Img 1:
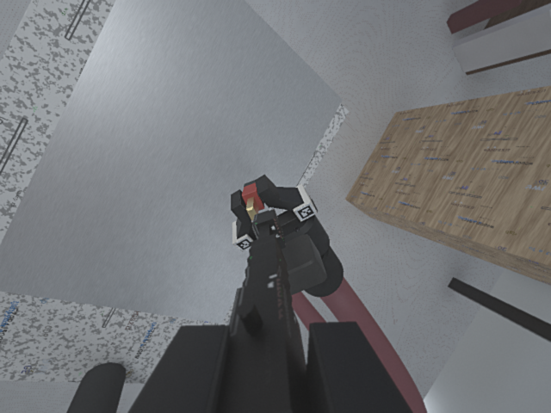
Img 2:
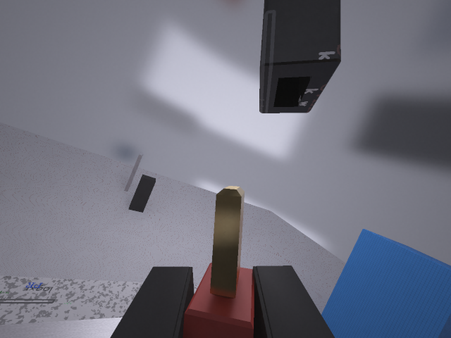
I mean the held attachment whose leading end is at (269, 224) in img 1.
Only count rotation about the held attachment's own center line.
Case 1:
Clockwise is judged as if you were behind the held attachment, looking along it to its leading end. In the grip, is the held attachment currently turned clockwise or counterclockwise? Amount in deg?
19° counterclockwise
